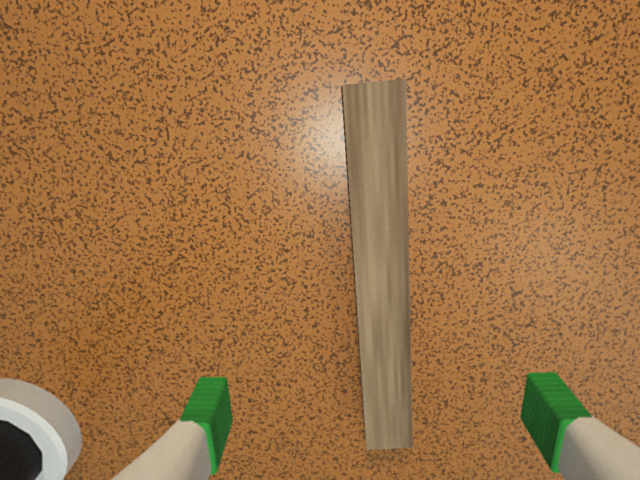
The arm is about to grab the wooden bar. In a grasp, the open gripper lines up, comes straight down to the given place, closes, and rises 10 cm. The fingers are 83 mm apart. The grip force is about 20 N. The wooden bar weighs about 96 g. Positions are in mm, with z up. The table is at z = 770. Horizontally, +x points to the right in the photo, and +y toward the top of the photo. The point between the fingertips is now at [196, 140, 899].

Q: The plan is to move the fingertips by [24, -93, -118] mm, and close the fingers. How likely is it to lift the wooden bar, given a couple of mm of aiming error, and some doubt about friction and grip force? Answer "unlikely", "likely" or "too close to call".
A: likely
